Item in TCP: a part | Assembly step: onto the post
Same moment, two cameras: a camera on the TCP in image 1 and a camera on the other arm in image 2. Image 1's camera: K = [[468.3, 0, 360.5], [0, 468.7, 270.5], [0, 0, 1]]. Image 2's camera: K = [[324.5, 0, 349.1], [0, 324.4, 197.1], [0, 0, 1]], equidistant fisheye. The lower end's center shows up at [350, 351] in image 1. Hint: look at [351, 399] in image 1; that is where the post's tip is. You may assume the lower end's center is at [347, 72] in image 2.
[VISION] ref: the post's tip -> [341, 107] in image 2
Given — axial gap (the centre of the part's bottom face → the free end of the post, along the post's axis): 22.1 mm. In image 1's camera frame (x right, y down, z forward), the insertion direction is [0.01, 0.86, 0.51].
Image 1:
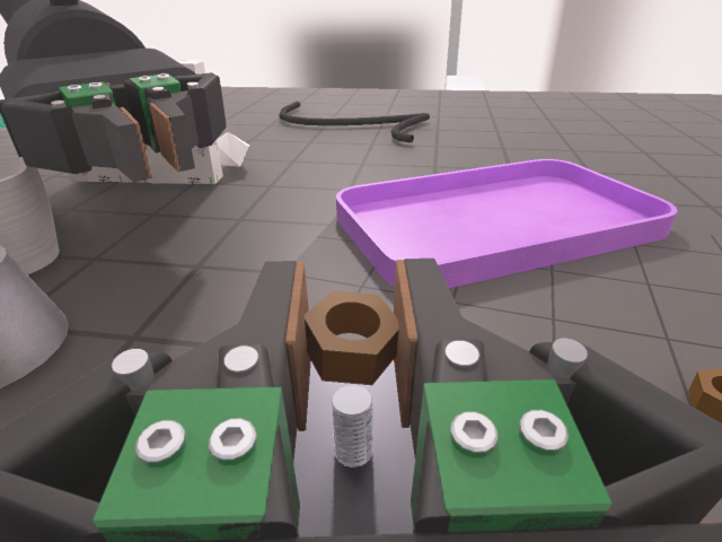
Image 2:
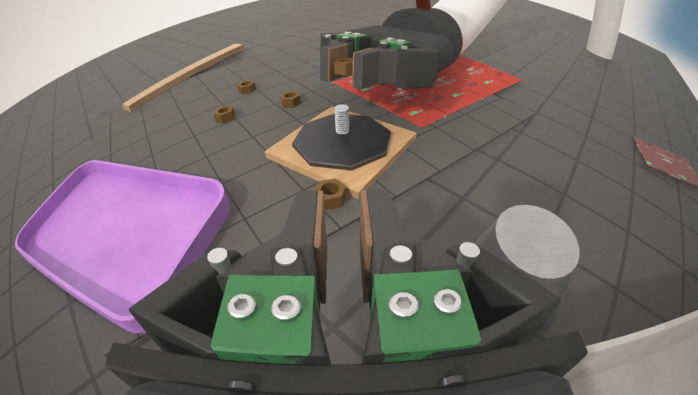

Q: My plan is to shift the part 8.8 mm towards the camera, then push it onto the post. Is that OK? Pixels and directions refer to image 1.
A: Not yet. That move goes the wrong way. Tilt the part's top 4 degrees left and 7 degrees away from the camera, pivoting on its lower end. Move the part 8.8 mm away from the camera. Then push it straight on.
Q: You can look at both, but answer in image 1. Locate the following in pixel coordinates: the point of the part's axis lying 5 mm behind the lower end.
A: [351, 333]
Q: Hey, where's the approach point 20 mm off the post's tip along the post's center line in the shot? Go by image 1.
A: [349, 332]
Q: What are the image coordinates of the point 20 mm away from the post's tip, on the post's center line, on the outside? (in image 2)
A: [340, 80]
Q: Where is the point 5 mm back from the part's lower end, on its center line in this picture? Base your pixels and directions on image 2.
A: [347, 65]
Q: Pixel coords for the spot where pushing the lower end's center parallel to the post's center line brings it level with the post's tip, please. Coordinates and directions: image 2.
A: [348, 102]
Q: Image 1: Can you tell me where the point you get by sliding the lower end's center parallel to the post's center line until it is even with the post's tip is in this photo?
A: [352, 429]
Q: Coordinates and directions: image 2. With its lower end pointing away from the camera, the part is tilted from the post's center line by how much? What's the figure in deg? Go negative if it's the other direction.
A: -8
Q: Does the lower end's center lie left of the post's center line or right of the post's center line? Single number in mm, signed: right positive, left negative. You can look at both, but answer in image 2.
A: +5.0
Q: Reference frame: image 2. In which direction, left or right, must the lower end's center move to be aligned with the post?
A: Left
